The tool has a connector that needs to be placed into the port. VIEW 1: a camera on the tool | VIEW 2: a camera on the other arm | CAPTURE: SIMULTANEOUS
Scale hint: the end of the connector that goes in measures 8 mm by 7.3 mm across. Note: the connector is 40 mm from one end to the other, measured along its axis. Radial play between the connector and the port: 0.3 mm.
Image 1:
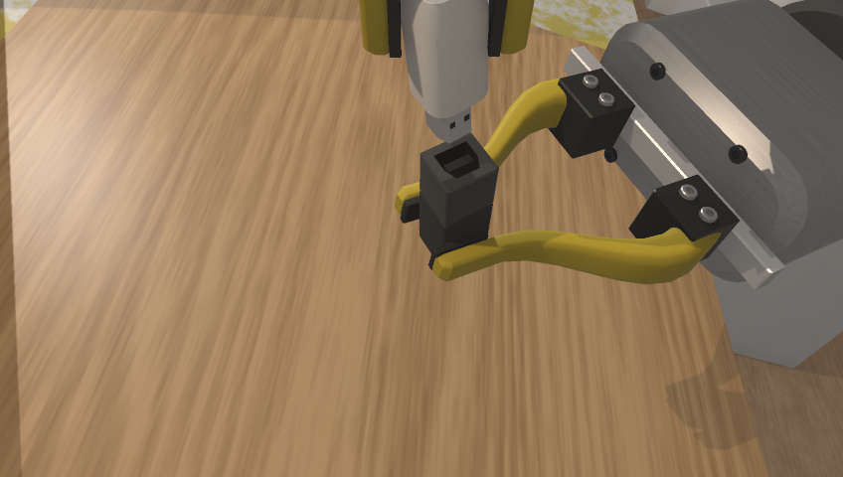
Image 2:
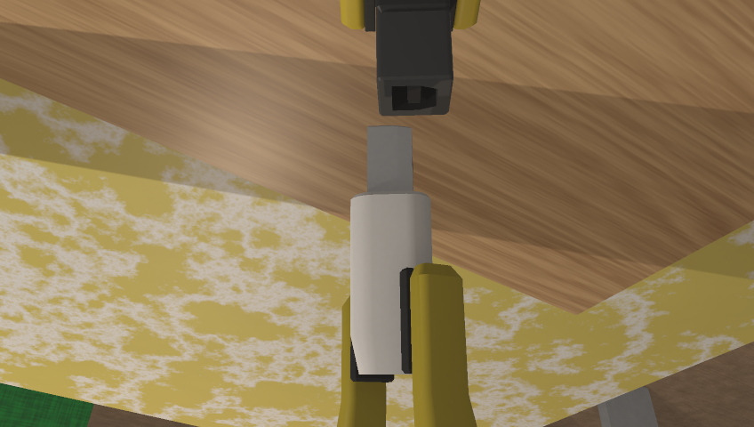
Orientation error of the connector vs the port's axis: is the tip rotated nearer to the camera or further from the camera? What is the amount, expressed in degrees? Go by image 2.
Nearer, 5 degrees
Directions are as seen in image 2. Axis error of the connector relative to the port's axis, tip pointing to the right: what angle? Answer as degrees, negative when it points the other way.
0
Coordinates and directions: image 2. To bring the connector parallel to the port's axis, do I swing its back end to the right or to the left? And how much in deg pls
0 degrees
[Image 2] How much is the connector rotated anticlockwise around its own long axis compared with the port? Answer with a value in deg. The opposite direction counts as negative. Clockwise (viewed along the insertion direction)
+2
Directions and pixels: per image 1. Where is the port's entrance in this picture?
(459,160)
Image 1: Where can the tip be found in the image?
(451,127)
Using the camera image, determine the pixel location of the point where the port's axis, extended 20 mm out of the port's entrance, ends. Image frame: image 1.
(464,97)
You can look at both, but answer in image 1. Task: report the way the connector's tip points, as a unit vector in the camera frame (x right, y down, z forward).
[0.08, 0.48, 0.87]
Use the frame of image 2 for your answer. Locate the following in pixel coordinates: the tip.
(390,133)
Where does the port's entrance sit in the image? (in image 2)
(414,98)
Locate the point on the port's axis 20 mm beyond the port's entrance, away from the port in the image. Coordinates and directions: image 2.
(417,206)
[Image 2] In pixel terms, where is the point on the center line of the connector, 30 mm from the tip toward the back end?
(392,310)
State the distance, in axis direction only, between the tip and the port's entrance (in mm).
6.7 mm
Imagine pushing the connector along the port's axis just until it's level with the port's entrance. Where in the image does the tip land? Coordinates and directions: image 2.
(389,98)
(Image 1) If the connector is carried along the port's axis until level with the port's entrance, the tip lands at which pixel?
(449,147)
